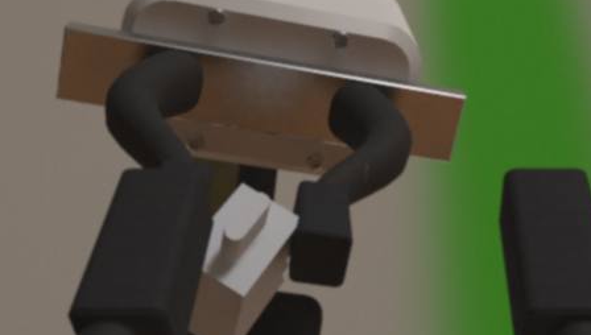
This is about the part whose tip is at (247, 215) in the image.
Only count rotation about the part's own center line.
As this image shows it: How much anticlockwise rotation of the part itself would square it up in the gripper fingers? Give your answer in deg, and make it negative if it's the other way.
26

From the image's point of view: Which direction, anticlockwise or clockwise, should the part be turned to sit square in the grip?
Anticlockwise

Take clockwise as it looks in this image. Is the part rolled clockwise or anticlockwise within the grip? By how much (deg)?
Clockwise, 26°
